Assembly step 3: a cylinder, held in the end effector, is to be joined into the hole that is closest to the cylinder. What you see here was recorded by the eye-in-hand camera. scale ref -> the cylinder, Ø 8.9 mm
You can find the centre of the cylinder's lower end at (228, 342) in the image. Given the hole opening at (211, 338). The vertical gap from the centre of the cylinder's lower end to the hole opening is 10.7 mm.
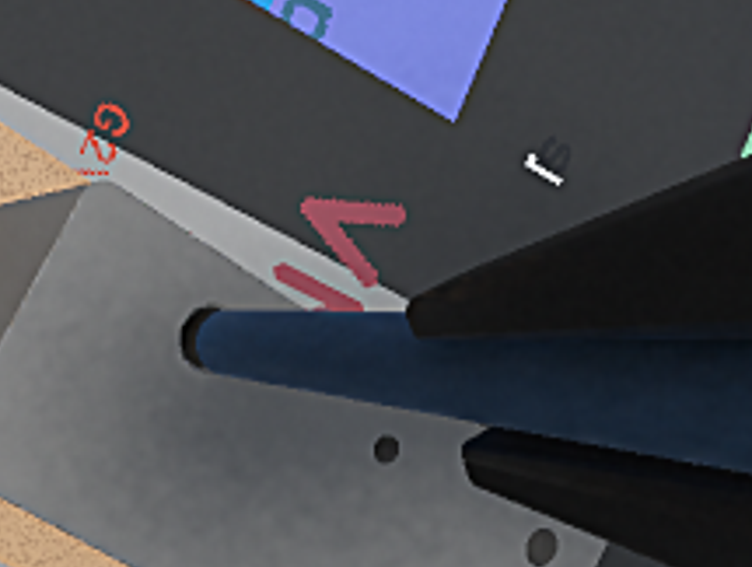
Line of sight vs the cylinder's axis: 24.0°
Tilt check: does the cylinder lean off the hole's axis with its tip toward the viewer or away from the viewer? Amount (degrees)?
7.8° away
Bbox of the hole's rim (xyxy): [182, 307, 239, 370]
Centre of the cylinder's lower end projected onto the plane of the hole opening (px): (187, 337)
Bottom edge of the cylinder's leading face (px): (223, 375)
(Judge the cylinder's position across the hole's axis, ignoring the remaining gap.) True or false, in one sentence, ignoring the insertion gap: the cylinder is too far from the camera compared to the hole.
False, it is not too far from the camera.
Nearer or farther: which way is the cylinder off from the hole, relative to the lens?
Nearer
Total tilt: 7.9°
